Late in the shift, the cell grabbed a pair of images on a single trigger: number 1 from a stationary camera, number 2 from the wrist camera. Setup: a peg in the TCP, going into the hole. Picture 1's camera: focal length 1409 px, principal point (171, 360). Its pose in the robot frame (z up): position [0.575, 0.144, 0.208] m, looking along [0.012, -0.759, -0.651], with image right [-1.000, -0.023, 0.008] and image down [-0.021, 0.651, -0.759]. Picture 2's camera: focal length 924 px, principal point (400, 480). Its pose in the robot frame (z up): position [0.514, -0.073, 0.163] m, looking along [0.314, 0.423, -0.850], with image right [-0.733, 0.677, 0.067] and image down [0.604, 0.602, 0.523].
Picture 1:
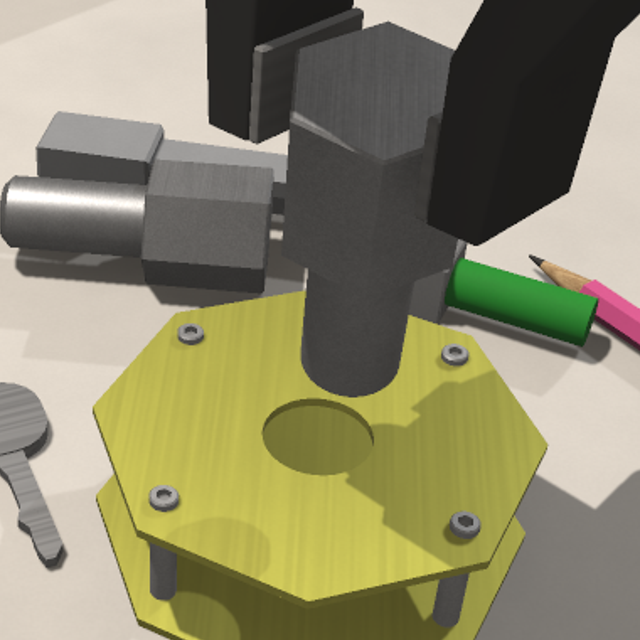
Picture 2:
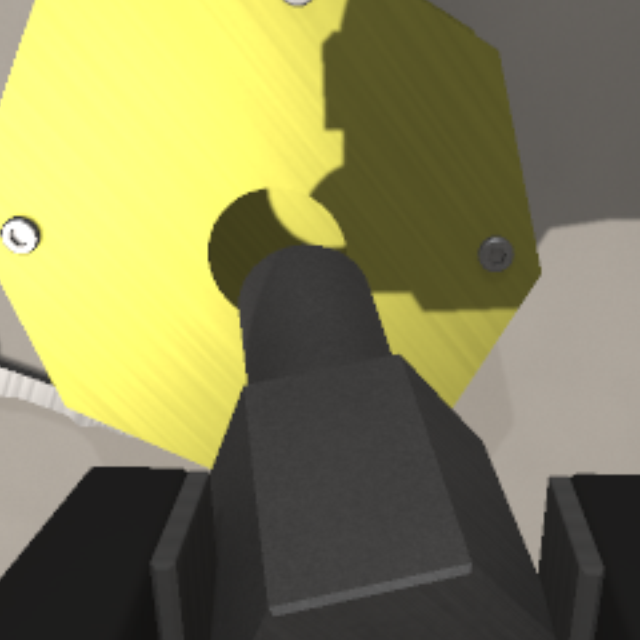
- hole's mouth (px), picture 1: (317, 435)
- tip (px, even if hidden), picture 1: (349, 363)
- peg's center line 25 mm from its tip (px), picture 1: (361, 270)
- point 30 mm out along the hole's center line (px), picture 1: (331, 309)
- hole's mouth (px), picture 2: (277, 257)
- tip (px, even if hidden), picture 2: (304, 297)
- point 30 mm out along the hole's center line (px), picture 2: (266, 335)
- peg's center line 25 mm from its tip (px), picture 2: (329, 410)
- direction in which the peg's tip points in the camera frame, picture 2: [-0.19, -0.65, 0.74]
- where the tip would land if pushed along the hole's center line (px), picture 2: (306, 251)
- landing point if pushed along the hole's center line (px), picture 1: (339, 444)
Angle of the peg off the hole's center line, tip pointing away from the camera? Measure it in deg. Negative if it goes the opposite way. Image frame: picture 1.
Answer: 12.0
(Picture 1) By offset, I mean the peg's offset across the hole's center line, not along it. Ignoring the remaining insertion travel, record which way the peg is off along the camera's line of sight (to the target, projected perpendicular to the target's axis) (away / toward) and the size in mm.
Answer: Toward, 1.7 mm
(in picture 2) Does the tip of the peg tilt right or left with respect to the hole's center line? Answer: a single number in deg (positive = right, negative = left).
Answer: -8.6
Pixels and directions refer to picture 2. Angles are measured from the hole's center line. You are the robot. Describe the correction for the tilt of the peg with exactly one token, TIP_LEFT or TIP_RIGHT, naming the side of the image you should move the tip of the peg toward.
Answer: TIP_RIGHT
